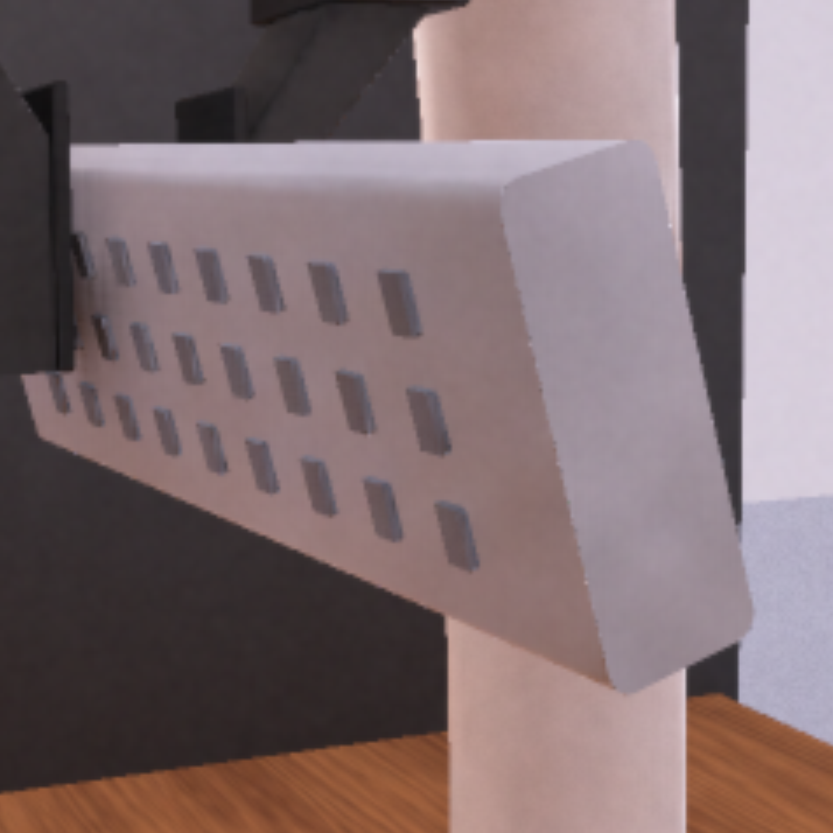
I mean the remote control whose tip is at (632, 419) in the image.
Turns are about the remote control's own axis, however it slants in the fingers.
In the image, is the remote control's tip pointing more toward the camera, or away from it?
toward

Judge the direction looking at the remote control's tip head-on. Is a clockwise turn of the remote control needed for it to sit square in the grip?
yes

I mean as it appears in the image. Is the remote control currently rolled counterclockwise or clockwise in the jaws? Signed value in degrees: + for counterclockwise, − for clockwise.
16

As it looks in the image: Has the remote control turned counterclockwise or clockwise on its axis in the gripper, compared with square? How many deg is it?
16 degrees counterclockwise

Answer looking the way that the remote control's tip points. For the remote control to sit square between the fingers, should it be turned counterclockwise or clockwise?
counterclockwise
